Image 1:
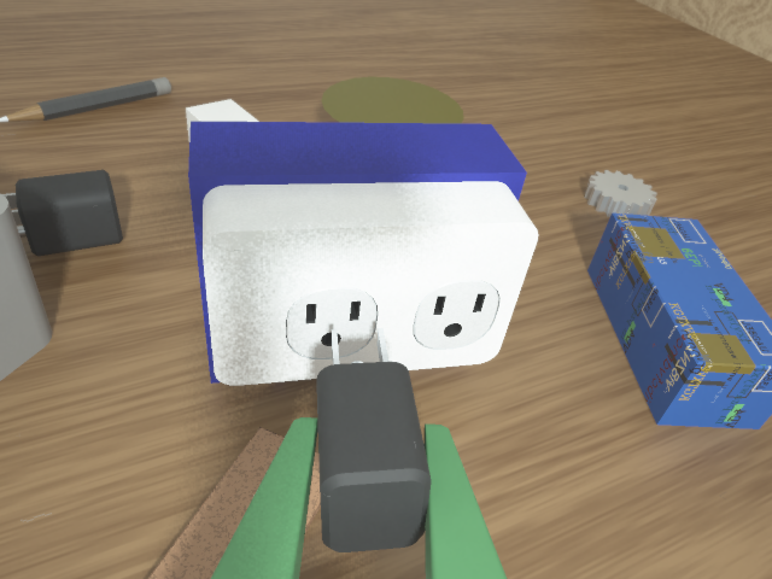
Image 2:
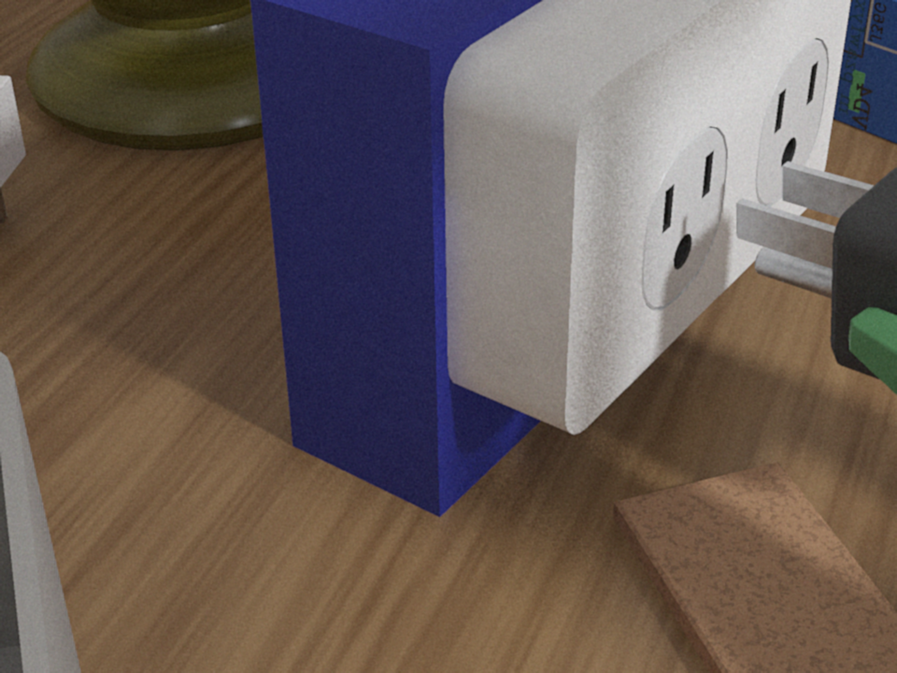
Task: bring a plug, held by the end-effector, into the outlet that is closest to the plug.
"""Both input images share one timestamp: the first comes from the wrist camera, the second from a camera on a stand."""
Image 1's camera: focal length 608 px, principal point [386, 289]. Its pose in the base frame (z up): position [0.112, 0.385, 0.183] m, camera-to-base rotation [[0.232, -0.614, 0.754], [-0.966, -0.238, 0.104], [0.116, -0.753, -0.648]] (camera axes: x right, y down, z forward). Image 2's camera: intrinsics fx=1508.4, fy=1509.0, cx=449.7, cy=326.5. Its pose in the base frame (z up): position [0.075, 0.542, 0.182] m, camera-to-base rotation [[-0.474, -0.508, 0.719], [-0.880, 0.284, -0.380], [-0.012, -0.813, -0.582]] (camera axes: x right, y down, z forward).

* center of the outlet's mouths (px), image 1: [332, 325]
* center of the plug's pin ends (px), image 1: [357, 350]
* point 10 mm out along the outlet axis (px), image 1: [337, 350]
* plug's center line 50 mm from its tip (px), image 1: [374, 505]
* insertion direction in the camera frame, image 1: [-0.21, -0.66, 0.72]
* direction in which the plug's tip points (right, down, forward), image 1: [-0.11, -0.59, 0.80]
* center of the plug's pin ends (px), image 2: [760, 227]
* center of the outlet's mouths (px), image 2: [685, 219]
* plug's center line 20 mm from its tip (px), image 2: [877, 264]
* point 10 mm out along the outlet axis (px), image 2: [743, 239]
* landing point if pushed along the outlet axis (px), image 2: [702, 207]
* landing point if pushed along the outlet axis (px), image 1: [350, 325]

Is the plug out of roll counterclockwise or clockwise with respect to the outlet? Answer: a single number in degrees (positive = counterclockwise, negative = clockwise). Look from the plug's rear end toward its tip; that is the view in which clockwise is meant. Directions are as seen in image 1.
4

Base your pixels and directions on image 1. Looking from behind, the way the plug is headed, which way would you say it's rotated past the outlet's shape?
Counterclockwise.

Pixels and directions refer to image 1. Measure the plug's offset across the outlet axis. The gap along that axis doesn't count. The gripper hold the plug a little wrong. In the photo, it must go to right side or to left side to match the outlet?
Left side

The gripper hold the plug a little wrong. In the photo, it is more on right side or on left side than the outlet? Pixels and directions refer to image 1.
Right side

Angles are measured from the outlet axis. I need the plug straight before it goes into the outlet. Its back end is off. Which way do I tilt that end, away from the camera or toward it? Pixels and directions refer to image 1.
Away from the camera.

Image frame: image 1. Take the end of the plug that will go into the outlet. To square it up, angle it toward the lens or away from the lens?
Toward the lens

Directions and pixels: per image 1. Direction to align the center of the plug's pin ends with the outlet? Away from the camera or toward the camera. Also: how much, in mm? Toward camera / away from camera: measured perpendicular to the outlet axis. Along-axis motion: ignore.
toward, 2 mm

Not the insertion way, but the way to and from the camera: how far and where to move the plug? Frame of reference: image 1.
2 mm closer to the camera

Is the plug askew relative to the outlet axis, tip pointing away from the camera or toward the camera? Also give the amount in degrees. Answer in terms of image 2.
away, 8°
